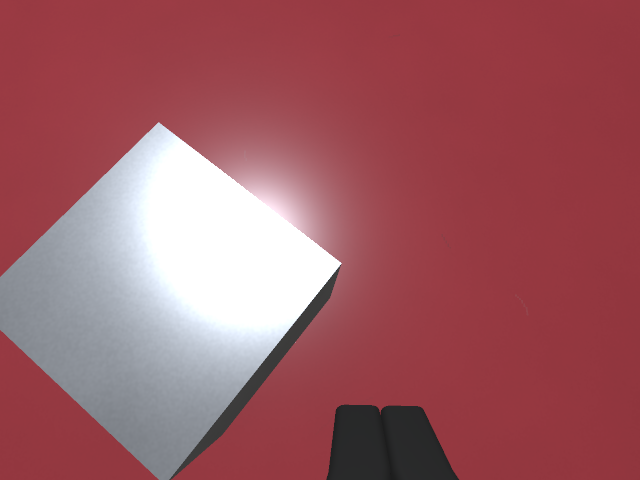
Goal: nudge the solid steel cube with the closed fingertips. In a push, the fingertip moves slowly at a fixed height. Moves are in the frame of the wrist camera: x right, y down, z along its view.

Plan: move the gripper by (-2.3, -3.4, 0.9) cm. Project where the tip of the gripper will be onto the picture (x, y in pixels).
(279, 270)

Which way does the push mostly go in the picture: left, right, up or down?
up

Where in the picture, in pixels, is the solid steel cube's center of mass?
(194, 300)

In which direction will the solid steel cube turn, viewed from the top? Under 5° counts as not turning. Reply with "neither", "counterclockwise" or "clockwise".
counterclockwise
